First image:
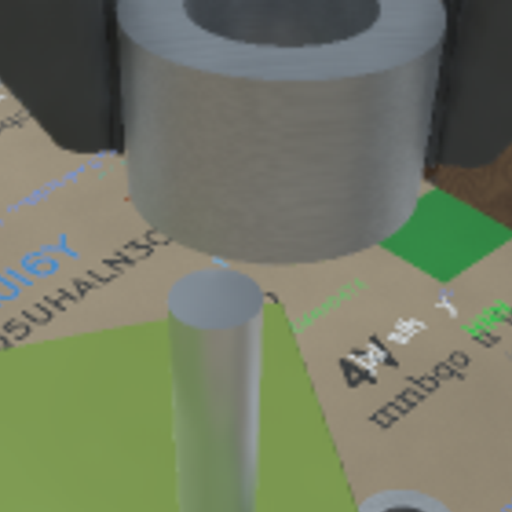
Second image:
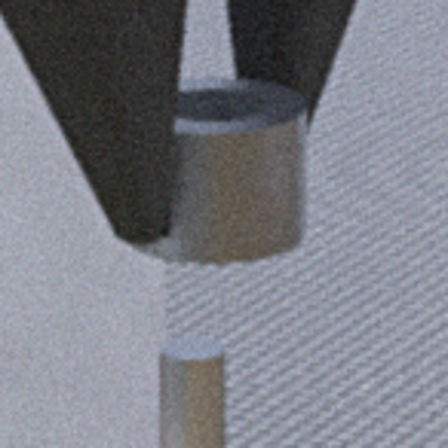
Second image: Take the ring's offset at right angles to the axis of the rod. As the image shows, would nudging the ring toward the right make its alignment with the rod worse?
Yes
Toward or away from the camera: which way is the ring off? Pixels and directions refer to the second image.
Away from the camera
